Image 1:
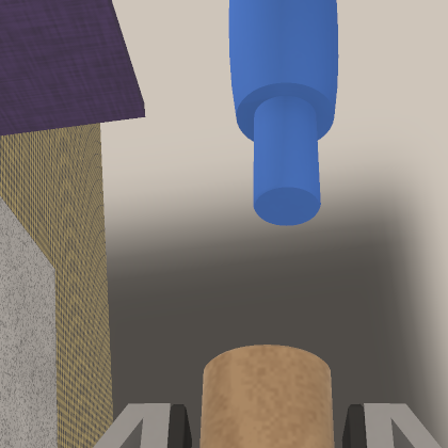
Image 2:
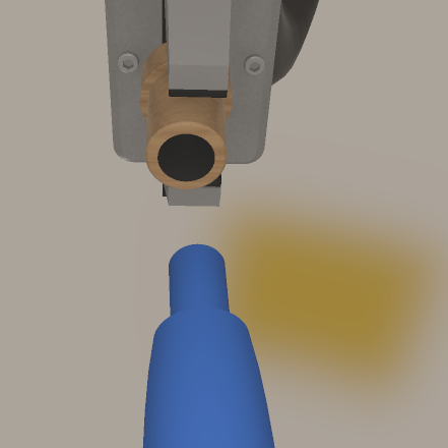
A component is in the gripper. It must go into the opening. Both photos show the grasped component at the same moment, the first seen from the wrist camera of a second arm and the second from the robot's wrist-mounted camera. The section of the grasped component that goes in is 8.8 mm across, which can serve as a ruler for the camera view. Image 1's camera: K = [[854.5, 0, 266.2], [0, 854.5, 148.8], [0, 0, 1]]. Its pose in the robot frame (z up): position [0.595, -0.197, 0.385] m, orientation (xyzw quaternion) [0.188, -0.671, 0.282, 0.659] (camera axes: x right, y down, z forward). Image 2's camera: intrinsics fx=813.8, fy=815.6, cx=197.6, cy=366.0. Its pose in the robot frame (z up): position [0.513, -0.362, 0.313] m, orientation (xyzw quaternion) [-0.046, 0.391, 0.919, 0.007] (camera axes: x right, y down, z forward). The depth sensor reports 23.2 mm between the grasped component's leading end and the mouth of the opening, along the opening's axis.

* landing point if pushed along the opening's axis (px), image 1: [290, 377]
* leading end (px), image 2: [196, 264]

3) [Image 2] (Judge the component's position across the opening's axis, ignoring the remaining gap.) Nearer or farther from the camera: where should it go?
nearer

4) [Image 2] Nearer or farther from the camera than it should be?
farther
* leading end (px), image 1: [287, 207]
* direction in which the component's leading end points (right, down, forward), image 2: [-0.05, -0.77, 0.63]
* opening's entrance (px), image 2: [186, 158]

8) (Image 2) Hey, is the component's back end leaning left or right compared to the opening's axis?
right

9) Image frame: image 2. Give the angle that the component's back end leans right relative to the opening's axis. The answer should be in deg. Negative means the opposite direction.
2
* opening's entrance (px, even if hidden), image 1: [267, 371]
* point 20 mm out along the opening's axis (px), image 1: [267, 220]

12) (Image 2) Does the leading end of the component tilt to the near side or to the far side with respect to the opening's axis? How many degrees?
0°

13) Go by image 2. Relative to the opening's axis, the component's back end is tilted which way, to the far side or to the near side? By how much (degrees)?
0°
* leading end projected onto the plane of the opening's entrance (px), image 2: [195, 170]
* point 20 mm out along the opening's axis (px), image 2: [186, 237]
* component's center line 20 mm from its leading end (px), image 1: [284, 95]
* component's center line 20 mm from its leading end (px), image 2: [203, 363]
